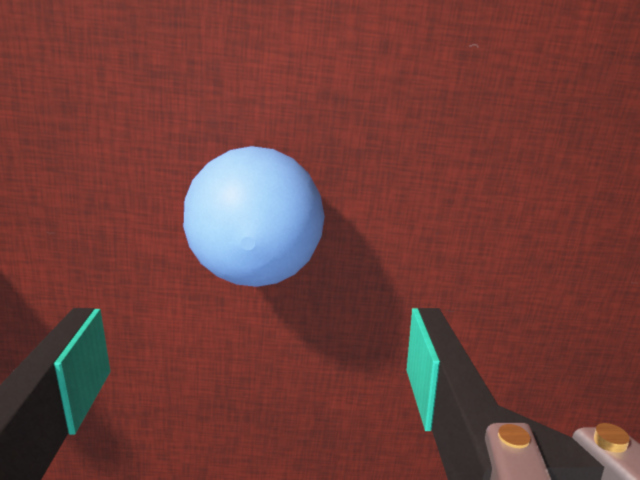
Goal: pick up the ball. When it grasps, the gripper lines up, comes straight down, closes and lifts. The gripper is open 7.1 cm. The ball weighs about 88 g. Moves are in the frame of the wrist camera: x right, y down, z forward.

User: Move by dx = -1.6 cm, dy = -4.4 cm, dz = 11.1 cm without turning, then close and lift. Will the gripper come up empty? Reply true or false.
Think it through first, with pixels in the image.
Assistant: Open fingertips: (172, 193) and (330, 194)
Their height above the table: 4.1 cm
Way in: clear.
The fingers overlap it by 2.4 cm from their tips.
Width at the pads: 6.1 cm
Once gripped, the pads press on it about 15° from head-on.
Weight: about 88 g
Center of mass: (254, 217), 1.4 cm horizontally from the middle of where it's gripped
The pads can hold that.
Answer: false

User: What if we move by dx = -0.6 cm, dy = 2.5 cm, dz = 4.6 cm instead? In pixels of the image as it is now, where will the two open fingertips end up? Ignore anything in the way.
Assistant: (147, 389) and (367, 388)

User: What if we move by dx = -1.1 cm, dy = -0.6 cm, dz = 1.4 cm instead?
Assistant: (88, 304) and (359, 304)

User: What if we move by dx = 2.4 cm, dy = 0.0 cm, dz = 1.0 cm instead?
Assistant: (216, 333) and (494, 332)

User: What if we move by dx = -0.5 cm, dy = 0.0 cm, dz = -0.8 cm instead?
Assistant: (65, 348) and (391, 346)

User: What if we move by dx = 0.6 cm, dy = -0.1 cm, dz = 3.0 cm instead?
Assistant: (168, 315) and (410, 315)

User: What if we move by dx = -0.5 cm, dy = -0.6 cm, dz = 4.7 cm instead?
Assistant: (150, 294) and (369, 294)

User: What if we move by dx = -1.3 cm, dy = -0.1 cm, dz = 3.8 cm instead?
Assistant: (116, 314) and (347, 314)
